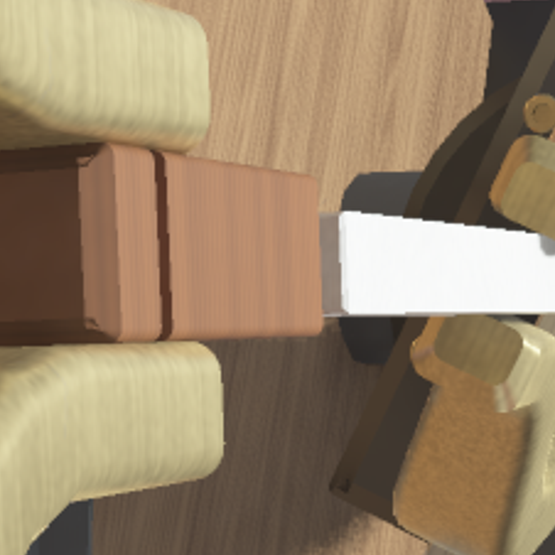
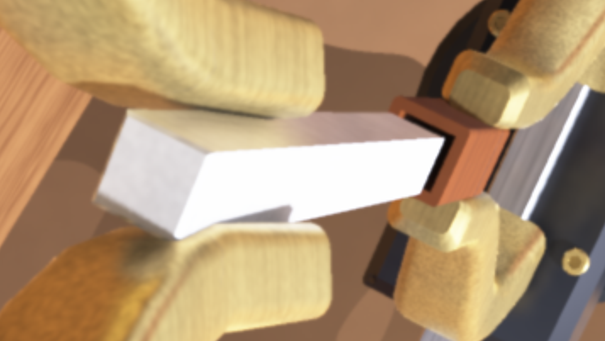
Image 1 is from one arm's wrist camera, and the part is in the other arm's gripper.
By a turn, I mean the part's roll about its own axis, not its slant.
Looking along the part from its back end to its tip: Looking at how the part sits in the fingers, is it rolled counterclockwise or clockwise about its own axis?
clockwise

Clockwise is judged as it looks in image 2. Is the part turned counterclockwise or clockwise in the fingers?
clockwise

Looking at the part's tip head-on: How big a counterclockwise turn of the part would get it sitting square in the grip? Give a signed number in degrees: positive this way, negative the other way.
-28

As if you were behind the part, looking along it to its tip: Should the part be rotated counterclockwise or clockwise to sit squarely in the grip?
counterclockwise
